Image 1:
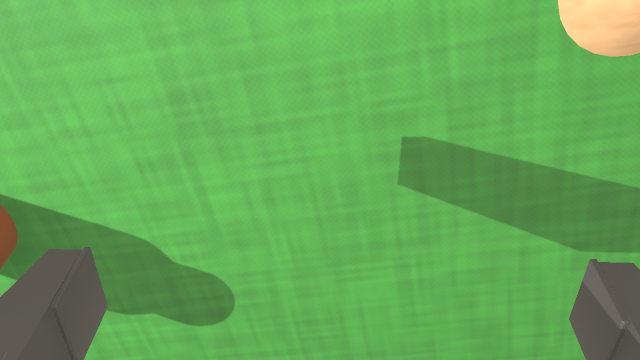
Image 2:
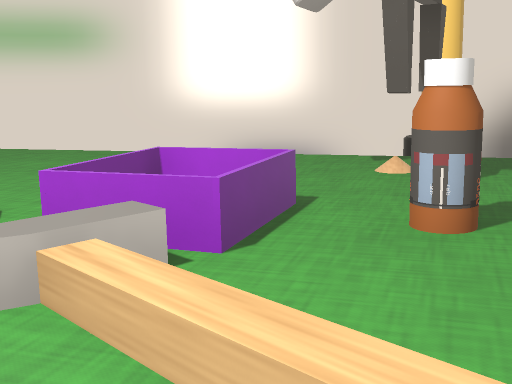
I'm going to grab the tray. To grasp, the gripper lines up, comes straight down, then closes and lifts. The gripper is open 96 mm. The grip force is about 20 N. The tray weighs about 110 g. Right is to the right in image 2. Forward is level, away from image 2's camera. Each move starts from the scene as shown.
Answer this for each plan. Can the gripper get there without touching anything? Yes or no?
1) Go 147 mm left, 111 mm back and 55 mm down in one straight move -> No
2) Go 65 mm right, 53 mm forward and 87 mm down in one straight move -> No
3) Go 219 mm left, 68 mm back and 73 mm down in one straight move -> No
